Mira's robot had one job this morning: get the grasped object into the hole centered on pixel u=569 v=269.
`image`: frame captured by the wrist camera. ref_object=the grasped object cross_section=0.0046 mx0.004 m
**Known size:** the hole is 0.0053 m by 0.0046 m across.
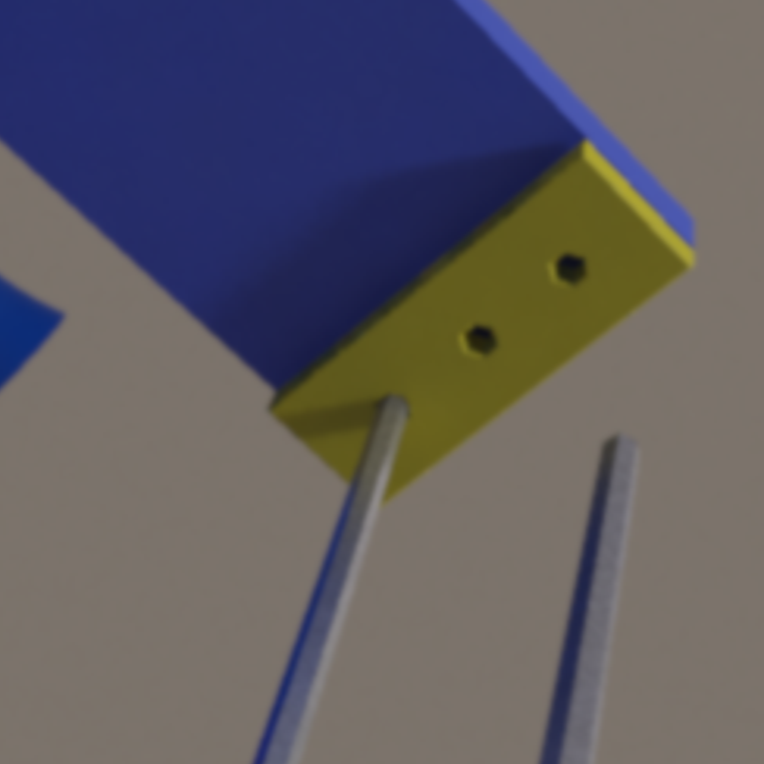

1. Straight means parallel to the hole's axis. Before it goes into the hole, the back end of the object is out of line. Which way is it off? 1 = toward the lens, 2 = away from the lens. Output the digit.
1

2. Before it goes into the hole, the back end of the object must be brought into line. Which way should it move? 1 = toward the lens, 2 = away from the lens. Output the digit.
2

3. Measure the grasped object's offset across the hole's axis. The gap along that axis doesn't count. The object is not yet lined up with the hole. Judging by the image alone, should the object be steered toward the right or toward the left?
Toward the left

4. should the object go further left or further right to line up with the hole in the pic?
further left

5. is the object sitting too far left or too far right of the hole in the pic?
too far right

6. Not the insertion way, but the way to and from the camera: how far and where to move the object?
1.5 mm closer to the camera

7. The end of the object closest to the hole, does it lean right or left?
It leans right.
